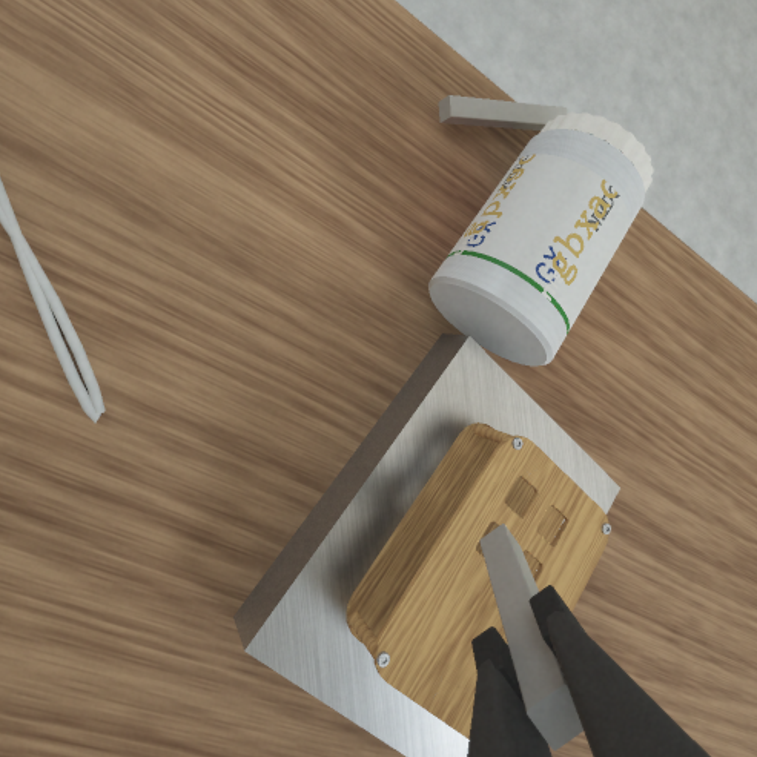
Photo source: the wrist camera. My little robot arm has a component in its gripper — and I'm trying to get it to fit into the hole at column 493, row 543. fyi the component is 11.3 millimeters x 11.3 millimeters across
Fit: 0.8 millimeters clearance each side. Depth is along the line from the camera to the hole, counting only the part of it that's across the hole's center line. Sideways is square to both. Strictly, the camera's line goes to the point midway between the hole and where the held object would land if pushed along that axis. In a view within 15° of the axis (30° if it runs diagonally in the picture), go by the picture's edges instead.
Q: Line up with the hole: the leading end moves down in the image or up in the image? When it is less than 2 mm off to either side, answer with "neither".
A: neither
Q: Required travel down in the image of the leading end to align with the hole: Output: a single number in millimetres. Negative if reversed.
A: +1.0
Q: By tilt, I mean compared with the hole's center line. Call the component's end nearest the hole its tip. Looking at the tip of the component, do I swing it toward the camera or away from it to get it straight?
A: Toward
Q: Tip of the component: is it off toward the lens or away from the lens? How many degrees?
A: Away from the lens, 19.0°
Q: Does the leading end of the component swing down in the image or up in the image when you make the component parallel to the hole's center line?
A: Down
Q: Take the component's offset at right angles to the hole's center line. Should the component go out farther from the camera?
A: Yes
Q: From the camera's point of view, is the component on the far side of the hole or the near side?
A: The near side
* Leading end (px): x=500, y=544
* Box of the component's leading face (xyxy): [478, 522, 521, 565]
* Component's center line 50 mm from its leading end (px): x=531, y=636
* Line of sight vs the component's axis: 28.3°
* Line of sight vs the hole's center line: 40.6°
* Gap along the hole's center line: 16.3 mm
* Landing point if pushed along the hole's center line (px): x=475, y=528
